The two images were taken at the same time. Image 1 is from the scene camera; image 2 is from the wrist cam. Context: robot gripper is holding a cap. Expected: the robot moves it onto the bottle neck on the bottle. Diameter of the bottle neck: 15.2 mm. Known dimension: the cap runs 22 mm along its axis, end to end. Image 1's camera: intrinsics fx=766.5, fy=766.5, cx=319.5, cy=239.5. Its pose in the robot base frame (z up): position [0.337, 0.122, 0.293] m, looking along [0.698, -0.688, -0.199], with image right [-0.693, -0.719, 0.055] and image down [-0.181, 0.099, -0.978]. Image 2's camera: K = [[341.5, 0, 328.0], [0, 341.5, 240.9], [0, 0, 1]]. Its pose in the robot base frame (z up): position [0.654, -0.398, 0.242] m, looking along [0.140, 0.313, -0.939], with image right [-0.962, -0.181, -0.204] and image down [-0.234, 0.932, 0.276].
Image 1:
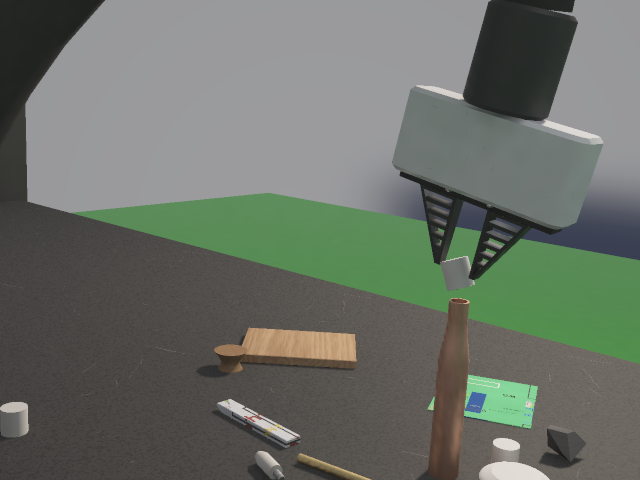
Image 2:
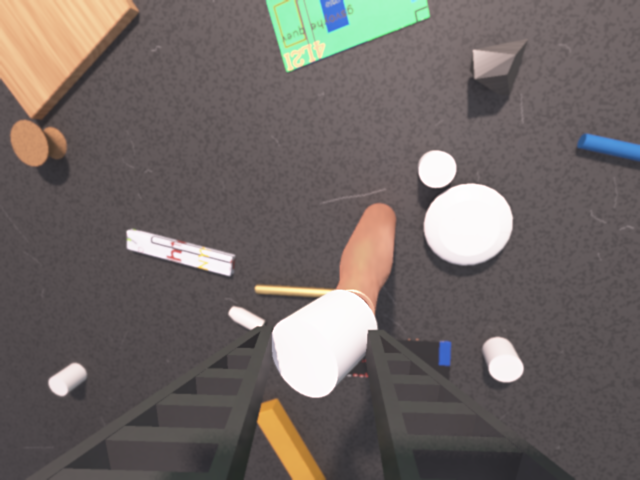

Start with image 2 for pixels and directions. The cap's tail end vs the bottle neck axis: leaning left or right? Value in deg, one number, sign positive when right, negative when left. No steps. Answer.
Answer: -21.2
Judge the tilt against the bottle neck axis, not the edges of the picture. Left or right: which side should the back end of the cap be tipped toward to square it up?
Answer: Right
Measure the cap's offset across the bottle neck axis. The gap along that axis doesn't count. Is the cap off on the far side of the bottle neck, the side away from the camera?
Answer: No
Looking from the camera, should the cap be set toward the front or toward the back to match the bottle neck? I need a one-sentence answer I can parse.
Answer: It should be set toward the back.
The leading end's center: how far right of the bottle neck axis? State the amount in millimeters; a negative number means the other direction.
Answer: -1
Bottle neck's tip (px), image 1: (459, 300)
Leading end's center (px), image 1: (460, 287)
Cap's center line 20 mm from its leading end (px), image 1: (454, 261)
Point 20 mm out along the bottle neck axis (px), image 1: (461, 274)
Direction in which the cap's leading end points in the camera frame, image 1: [0.23, 0.97, -0.04]
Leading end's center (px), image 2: (346, 322)
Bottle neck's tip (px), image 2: (351, 311)
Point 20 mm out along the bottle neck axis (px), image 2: (341, 345)
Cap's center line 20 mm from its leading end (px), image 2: (306, 354)
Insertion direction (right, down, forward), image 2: [0.20, -0.28, 0.94]
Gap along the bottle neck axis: 10 mm
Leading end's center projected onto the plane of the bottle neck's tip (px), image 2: (350, 307)
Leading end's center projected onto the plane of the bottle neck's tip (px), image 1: (459, 300)
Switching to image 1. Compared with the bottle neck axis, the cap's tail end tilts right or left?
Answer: Left
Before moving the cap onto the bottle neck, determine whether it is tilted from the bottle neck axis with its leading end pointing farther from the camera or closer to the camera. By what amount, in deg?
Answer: Closer, 10.6°
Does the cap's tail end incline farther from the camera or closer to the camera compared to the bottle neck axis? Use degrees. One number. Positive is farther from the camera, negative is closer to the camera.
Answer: 10.6
